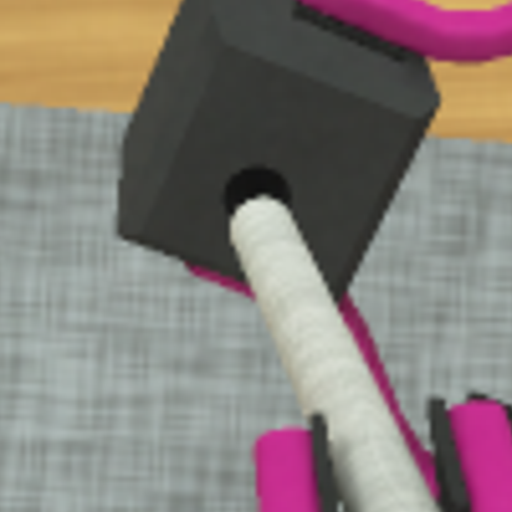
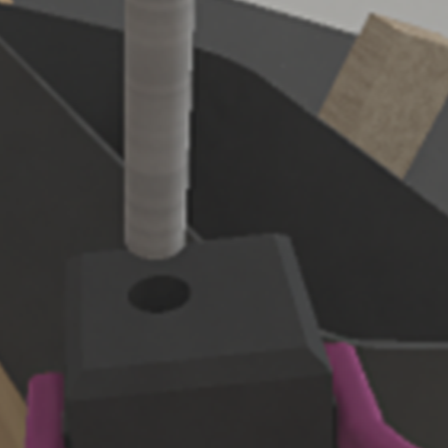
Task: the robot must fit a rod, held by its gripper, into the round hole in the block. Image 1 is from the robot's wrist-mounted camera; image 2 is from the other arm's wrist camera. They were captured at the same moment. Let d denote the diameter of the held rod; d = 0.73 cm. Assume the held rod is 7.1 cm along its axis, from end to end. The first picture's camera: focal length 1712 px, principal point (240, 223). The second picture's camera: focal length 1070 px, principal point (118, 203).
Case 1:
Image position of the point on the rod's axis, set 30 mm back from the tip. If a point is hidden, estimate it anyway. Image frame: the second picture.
(158, 21)

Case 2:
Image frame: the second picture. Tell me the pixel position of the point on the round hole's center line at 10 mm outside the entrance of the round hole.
(152, 227)

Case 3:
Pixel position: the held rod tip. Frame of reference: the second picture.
(154, 242)

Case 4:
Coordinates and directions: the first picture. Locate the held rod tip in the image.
(260, 226)

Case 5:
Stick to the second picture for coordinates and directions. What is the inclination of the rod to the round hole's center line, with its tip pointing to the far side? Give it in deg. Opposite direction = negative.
6

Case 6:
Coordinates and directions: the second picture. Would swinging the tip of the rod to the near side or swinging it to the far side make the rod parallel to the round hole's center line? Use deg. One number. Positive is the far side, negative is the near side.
-6

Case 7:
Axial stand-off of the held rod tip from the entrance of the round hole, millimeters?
7.8 mm

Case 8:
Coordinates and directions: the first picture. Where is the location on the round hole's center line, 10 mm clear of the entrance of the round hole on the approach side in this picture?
(260, 234)

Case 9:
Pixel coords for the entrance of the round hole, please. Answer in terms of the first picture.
(257, 197)

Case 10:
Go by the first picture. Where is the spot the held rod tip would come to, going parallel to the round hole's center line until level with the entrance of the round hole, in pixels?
(257, 197)

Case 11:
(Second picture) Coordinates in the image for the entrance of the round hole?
(159, 293)

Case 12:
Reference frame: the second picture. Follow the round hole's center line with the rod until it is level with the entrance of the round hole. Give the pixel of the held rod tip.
(159, 293)

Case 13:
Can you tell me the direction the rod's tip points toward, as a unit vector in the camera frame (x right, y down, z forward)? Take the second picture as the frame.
[0.01, 0.80, 0.60]

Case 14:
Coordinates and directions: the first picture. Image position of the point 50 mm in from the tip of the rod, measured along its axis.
(362, 447)

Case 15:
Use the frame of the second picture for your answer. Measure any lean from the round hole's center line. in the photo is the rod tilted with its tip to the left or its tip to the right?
left

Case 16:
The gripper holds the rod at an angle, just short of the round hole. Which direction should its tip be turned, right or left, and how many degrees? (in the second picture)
Right, 5 degrees
